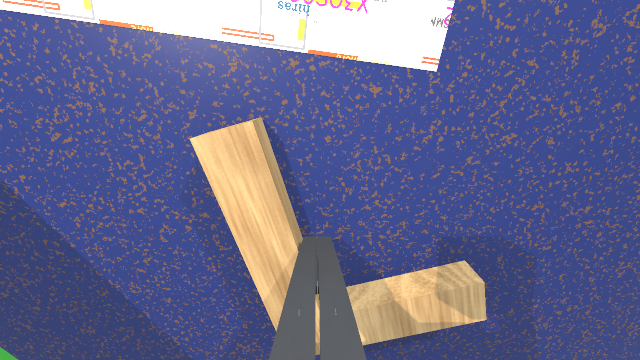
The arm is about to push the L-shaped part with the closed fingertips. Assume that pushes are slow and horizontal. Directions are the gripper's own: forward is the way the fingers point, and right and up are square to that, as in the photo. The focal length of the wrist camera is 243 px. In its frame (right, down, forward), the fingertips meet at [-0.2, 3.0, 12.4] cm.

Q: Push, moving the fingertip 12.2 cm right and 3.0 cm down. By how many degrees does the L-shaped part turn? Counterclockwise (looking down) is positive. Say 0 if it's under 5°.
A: 0
